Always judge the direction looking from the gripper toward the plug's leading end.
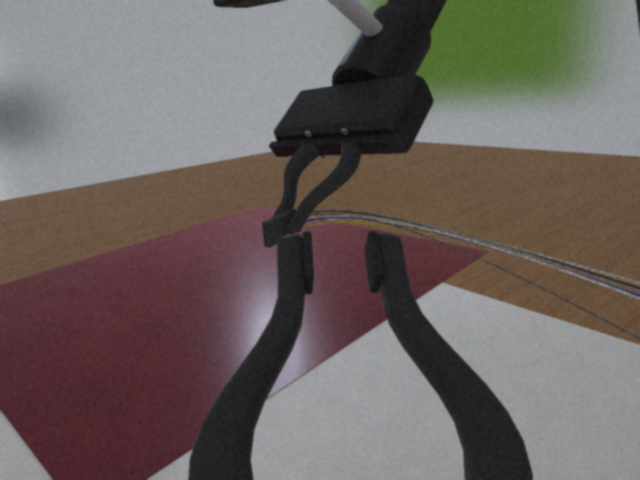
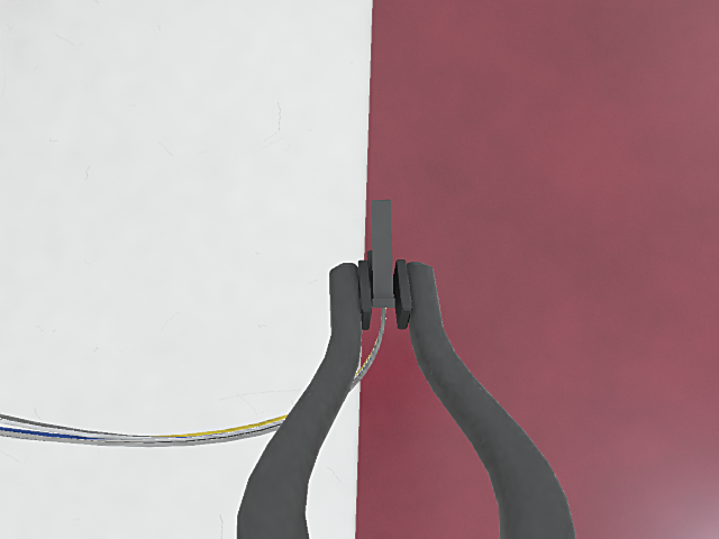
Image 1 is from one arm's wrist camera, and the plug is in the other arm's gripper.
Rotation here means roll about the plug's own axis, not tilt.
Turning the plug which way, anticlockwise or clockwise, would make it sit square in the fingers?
Clockwise
